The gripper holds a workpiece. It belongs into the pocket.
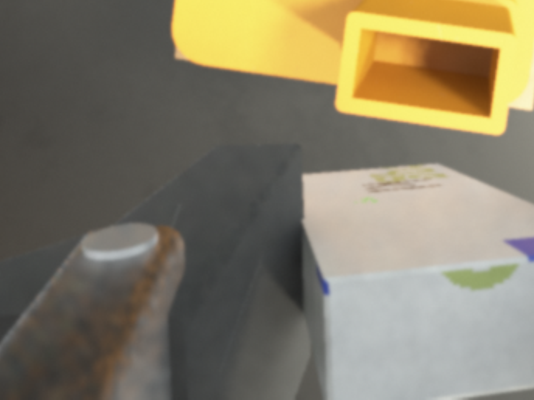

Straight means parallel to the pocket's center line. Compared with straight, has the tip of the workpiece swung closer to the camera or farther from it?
farther
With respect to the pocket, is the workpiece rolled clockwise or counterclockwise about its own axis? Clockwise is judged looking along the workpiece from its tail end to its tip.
Counterclockwise
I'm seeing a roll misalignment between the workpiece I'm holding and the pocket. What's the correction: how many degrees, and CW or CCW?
10° CW
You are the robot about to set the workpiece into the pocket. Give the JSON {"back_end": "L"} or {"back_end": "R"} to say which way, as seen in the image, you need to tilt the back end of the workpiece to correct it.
{"back_end": "L"}
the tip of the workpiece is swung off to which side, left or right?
left
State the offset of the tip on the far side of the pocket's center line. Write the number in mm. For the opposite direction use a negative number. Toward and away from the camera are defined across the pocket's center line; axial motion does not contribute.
10
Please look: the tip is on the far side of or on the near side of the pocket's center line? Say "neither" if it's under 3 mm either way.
Far side
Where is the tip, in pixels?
(363, 200)
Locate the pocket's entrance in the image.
(425, 73)
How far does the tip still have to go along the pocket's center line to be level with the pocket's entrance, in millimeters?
Hard to tell when looking along the axis: probably 42 to 60 mm. A look from the side would help.
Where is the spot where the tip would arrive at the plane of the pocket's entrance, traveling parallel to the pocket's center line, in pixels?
(394, 115)
